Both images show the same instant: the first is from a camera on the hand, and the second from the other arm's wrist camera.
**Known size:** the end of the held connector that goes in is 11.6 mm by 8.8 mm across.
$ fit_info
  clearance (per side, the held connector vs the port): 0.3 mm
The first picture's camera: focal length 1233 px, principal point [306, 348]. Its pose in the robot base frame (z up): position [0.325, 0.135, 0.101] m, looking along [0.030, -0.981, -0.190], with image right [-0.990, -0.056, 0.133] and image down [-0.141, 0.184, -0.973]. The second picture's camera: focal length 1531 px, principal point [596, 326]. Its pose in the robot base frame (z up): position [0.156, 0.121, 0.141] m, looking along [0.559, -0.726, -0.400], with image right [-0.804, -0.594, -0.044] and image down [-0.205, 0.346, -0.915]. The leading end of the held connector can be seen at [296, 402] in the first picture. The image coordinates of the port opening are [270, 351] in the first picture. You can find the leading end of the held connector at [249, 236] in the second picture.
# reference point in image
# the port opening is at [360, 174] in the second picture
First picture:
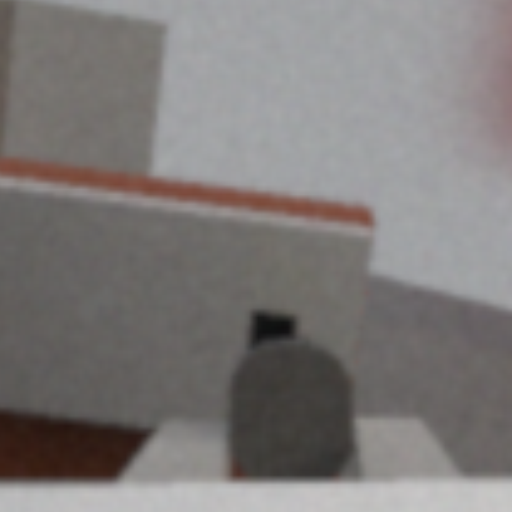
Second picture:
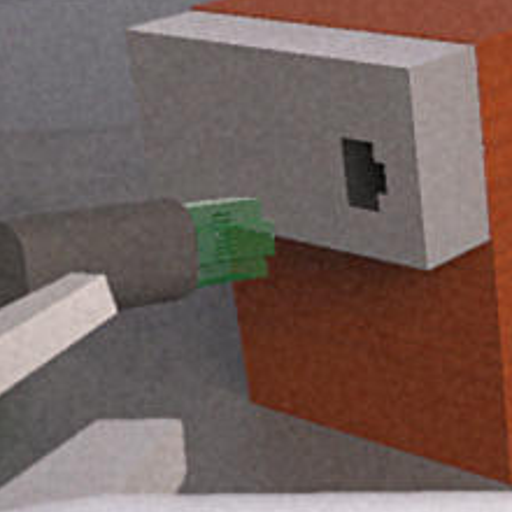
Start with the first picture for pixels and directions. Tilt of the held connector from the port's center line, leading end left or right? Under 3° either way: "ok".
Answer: ok
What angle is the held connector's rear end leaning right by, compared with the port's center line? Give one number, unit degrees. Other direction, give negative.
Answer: 1
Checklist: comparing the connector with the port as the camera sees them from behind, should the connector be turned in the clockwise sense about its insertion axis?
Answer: Yes
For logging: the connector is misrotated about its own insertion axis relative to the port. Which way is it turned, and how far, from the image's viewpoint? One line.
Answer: counterclockwise 8 degrees
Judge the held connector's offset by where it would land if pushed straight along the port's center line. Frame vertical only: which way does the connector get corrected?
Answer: Toward the top
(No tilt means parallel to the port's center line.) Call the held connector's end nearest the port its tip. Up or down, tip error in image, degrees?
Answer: Down 11°
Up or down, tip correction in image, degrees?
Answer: Up 11°
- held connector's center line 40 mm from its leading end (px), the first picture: [291, 415]
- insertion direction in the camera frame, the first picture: [0.03, -0.19, 0.98]
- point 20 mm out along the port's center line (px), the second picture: [273, 210]
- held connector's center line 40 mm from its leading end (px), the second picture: [18, 271]
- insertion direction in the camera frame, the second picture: [0.57, -0.35, 0.74]
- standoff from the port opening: 0.030 m
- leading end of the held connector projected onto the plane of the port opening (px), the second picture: [383, 180]
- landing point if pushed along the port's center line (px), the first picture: [303, 357]
